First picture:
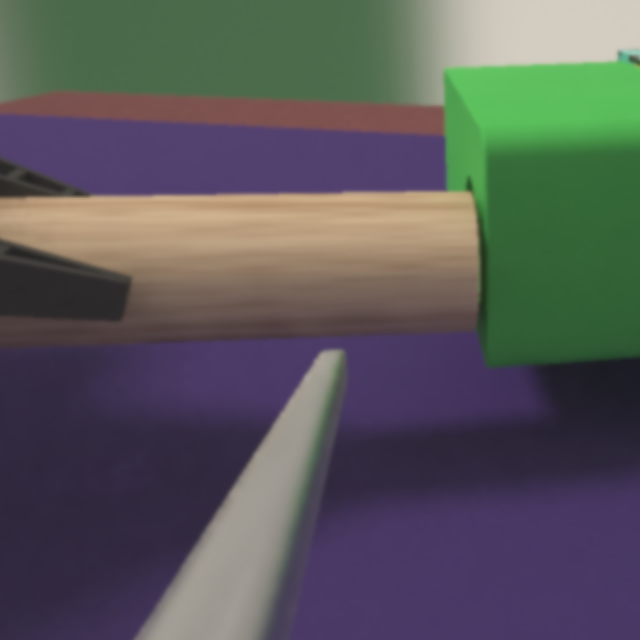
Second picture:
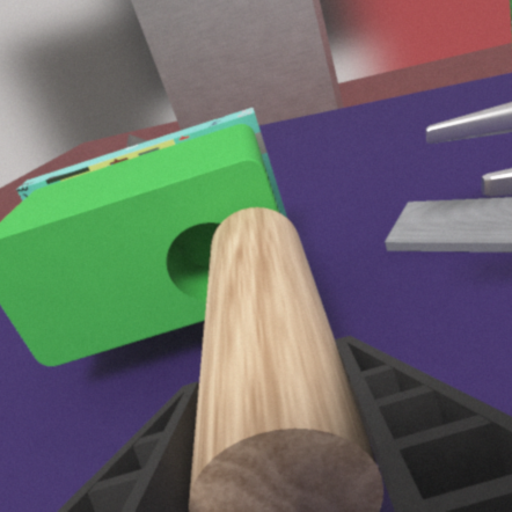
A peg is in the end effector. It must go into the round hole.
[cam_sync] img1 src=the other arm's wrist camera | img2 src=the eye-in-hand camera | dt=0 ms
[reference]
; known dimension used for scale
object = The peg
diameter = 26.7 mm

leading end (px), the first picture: (470, 261)
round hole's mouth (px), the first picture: (472, 241)
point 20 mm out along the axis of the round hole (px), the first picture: (374, 246)
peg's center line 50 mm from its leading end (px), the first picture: (198, 268)
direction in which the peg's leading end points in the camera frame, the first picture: [0.99, -0.02, 0.13]
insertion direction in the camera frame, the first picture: [0.99, -0.06, 0.12]
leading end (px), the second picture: (256, 249)
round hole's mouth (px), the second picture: (211, 263)
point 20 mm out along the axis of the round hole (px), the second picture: (209, 298)
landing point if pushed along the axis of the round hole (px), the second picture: (255, 247)
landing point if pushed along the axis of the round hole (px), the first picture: (480, 260)
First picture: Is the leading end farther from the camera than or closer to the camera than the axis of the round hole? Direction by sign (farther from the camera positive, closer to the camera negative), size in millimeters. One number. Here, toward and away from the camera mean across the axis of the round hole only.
-13.9
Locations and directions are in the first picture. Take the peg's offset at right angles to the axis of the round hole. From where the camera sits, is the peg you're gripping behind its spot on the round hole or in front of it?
In front
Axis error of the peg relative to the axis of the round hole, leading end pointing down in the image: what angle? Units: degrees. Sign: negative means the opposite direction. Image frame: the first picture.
2
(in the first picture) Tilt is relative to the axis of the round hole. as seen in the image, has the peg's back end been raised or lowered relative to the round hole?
it's been raised.
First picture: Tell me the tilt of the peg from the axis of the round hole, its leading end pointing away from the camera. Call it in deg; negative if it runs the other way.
1
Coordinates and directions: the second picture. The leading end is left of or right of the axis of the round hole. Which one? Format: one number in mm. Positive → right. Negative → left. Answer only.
13.6
